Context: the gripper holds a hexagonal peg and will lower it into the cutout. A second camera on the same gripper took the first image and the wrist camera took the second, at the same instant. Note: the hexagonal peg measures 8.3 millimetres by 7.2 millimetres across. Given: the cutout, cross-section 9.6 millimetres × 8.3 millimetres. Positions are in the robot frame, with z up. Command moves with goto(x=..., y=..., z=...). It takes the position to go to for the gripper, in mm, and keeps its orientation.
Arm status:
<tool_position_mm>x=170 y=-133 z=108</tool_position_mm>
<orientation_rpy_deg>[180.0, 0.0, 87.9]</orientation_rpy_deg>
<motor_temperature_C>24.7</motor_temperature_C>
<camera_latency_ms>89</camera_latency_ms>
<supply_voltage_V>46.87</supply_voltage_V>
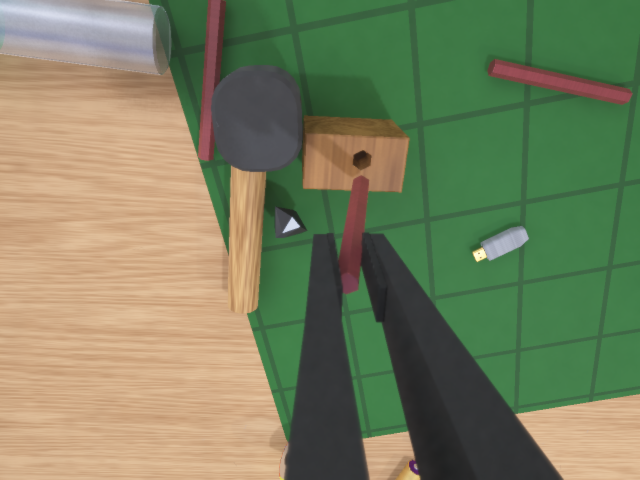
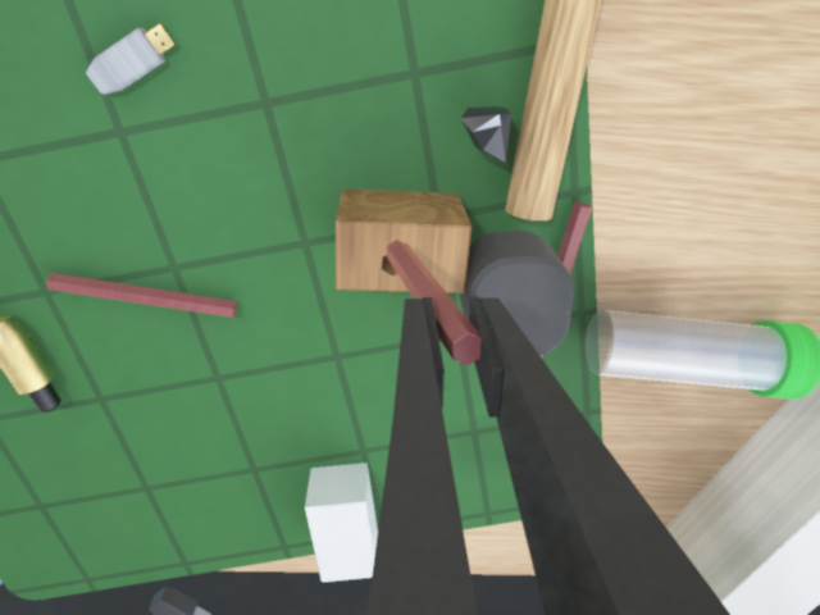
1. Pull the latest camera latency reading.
89 ms
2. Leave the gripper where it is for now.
goto(x=170, y=-133, z=108)
